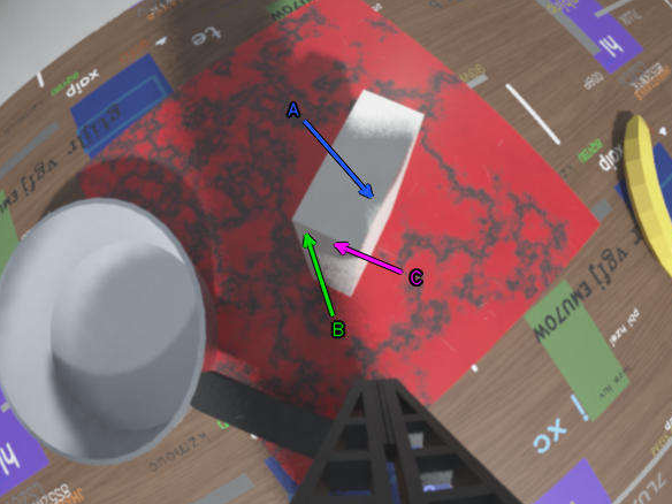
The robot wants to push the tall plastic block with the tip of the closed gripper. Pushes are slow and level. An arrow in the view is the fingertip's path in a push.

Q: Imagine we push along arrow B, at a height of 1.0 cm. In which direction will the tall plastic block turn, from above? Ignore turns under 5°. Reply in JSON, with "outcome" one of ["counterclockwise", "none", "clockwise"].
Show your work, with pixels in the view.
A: The push goes from (332, 314) to (306, 235).
In the view, it goes mostly up.
The center of mass is at (356, 215). Projected to the push's height, it's at (353, 241).
The push's line passes left of the center of mass.
Pushing up, left of the center of mass, turns it clockwise.
Answer: {"outcome": "clockwise"}
